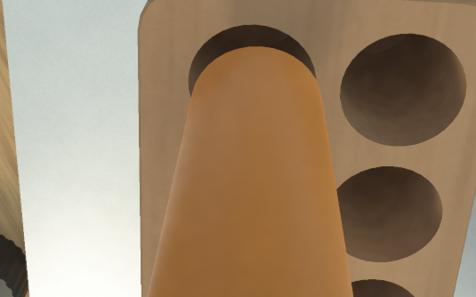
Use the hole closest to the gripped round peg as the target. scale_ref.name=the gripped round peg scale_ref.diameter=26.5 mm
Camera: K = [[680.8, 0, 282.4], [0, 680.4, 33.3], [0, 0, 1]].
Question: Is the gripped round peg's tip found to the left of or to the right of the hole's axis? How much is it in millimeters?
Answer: right, 1.1 mm
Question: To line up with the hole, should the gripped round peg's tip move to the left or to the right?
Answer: left
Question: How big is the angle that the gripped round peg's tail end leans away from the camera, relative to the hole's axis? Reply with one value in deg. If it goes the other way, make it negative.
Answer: 0
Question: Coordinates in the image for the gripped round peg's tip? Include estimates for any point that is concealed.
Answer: [256, 101]
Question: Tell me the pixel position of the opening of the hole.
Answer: [252, 83]
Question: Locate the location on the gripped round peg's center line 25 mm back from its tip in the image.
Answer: [254, 171]
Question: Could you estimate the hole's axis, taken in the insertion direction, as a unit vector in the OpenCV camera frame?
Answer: [-0.02, -0.38, 0.92]
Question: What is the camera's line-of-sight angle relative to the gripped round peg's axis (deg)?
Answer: 28°
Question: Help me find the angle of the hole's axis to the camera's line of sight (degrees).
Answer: 27°
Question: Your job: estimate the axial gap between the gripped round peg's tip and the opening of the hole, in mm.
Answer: 8.4 mm
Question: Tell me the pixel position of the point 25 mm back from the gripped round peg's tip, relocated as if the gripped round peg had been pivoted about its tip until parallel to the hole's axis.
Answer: [254, 171]
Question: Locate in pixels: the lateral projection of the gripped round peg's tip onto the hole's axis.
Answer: [251, 102]
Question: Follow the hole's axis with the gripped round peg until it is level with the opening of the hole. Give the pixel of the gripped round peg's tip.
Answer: [257, 83]
